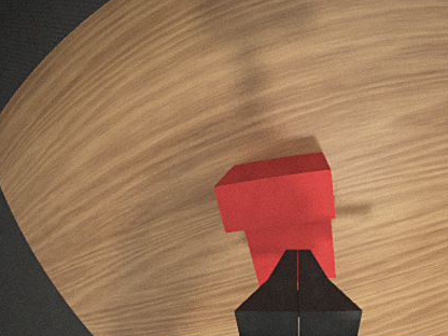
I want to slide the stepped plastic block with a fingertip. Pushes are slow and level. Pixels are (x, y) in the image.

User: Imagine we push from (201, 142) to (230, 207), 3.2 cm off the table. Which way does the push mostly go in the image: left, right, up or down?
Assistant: down

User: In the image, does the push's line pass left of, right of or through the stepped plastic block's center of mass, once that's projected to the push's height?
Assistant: Left of it

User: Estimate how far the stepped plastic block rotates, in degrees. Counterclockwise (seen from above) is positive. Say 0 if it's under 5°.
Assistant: 20
